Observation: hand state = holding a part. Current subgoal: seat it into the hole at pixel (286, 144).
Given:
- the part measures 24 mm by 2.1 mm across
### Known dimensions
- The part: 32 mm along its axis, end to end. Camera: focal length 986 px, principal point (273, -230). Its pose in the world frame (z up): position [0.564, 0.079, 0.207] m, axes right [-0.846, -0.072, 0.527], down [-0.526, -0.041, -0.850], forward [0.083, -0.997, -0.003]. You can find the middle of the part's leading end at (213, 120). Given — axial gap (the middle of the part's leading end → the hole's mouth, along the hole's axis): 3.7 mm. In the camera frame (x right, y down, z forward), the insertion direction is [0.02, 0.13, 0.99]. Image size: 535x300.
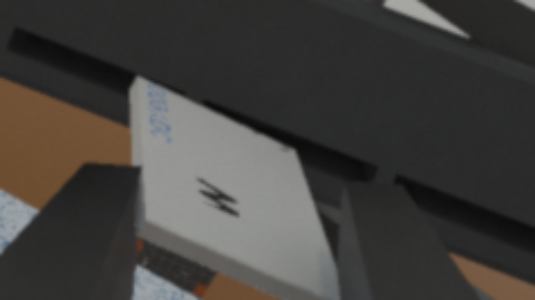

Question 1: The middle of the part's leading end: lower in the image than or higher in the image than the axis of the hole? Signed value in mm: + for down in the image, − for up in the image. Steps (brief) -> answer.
Leading end at (213, 120), hole at (286, 144)
Gap along the axis ≈ 3.7 mm
Pushed straight in, it lands at (215, 114)
Its miss has a component of 30.4 px up in the image
Scale that way ≈ 7.65 px/mm
Offset = 30.4 / 7.65 = 4.0 mm
Final answer: -4.0

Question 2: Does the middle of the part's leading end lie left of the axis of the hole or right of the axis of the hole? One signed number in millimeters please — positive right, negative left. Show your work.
Leading end at (213, 120), hole at (286, 144)
Gap along the axis ≈ 3.7 mm
Pushed straight in, it lands at (215, 114)
Its miss has a component of 70.6 px left
Scale that way ≈ 7.36 px/mm
Offset = 70.6 / 7.36 = 9.6 mm
Final answer: -9.6

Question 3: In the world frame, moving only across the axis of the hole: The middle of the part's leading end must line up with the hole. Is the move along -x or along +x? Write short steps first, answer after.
Move right ≈ 9.6 mm, along [-0.85, -0.06, 0.53]
Move down in the image ≈ 4.0 mm, along [-0.53, 0.09, -0.84]
x: 9.6 × -0.85 + 4.0 × -0.53 = -10.3 mm
Final answer: -x

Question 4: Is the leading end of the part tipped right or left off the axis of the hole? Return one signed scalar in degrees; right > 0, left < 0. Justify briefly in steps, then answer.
Leading end at (213, 120)
30 mm back along its center line: (242, 261)
If it were straight, that would be at (191, 185)
The difference has a component of 51.0 px right
At about 9.76 px/mm, that's 51.0 / 9.76 = 5.2 mm
Its rear end leans asin(5.2 / 30) = 10° that way, so its leading end points left
Final answer: -10

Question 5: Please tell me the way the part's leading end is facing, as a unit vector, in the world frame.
[0.29, -0.96, 0.03]

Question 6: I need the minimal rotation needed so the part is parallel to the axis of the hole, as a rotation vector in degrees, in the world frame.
[8, 2, -17]

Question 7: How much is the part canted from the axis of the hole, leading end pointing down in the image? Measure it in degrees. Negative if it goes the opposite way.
-15

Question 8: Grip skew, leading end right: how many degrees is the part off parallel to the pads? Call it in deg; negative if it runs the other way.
-10

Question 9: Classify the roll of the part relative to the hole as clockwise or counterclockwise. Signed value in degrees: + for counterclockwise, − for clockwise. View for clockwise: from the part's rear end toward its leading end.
-9

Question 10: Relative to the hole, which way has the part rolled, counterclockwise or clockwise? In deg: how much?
9° clockwise

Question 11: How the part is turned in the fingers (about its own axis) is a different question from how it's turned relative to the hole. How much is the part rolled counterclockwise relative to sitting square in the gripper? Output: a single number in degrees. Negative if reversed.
-26

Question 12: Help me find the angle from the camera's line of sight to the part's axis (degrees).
28

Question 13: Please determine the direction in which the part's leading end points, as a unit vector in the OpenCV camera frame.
[-0.16, -0.14, 0.98]

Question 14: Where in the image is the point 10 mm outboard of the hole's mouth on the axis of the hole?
(286, 164)

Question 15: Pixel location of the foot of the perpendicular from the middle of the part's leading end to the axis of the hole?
(286, 151)

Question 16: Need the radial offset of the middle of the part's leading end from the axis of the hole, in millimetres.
10.4

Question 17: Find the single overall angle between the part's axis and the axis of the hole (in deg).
18
